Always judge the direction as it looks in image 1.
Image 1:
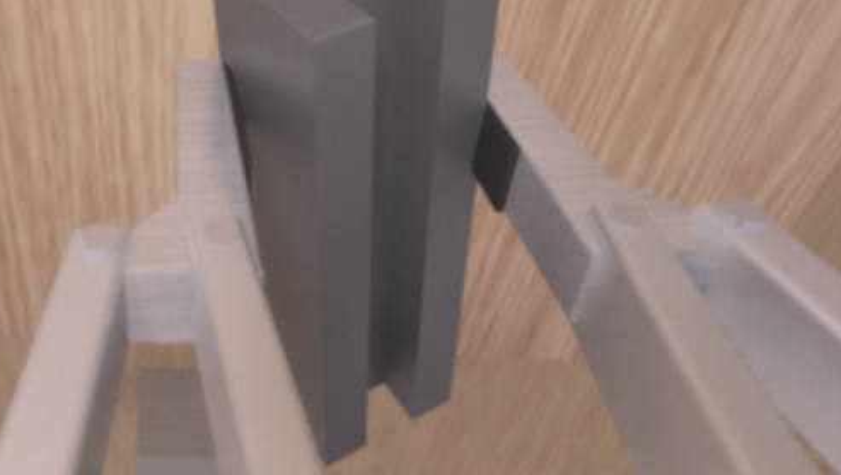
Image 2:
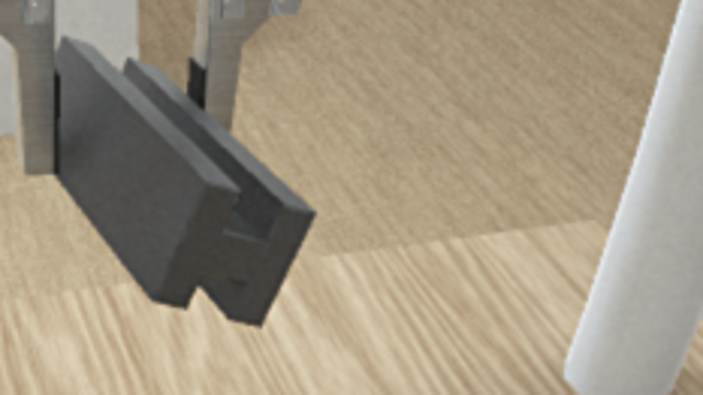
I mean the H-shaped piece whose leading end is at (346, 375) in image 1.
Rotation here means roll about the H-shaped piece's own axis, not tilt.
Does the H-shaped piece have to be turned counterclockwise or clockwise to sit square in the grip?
Clockwise
